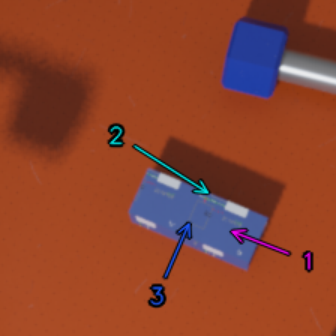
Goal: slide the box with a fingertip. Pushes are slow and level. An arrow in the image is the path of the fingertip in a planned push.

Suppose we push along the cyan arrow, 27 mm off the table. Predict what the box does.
It slides along with almost no turn.
